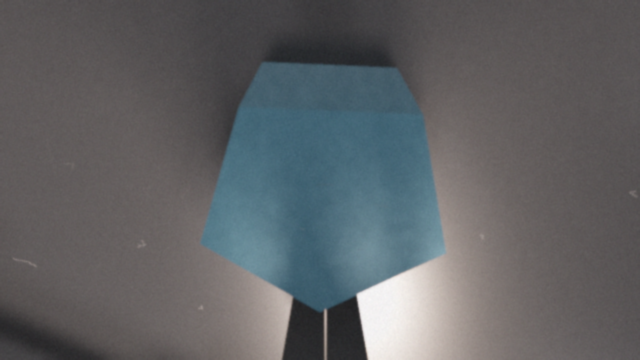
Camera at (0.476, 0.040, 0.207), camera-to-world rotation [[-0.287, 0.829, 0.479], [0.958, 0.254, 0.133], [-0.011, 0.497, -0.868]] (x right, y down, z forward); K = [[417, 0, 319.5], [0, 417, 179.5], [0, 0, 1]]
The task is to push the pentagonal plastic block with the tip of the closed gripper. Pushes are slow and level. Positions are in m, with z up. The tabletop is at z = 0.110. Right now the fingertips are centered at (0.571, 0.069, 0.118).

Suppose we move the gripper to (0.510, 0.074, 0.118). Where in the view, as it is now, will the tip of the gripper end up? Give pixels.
(419, 152)

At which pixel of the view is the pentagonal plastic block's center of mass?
(325, 177)

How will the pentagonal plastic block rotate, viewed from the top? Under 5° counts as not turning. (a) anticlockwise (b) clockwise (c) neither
a
